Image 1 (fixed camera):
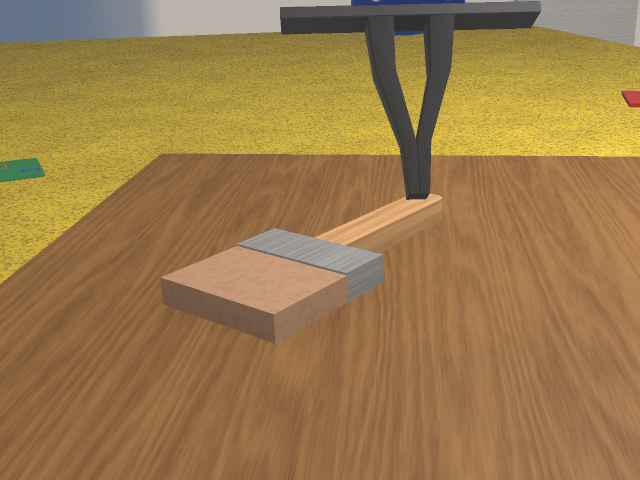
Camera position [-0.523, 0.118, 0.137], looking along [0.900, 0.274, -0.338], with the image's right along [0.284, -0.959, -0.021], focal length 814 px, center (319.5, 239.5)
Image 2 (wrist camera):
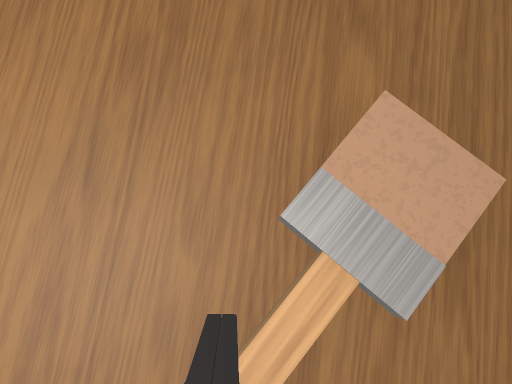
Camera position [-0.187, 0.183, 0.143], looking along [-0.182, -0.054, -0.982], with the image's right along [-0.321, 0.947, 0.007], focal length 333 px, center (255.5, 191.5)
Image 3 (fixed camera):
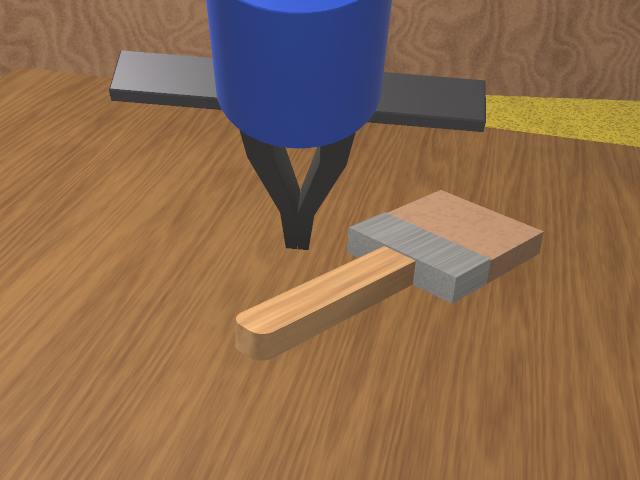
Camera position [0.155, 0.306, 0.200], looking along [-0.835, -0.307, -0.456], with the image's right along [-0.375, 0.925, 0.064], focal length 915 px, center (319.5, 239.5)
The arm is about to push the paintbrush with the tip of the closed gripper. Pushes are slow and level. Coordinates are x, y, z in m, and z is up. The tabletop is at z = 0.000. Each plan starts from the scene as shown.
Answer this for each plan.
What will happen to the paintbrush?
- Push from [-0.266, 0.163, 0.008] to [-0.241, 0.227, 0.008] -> It slides, and turns clockwise by about 15° (seen from above).
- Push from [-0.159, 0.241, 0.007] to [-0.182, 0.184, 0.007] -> It slides, and turns clockwise by about 30° (seen from above).
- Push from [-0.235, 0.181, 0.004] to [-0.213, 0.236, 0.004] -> It slides, and turns clockwise by about 25° (seen from above).
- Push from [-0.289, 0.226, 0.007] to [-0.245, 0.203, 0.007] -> It slides, and turns counterclockwise by about 15° (seen from above).
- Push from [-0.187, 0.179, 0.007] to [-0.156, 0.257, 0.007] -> It slides, and turns counterclockwise by about 45° (seen from above).
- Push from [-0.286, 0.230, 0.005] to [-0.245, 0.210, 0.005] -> It slides, and turns counterclockwise by about 10° (seen from above).
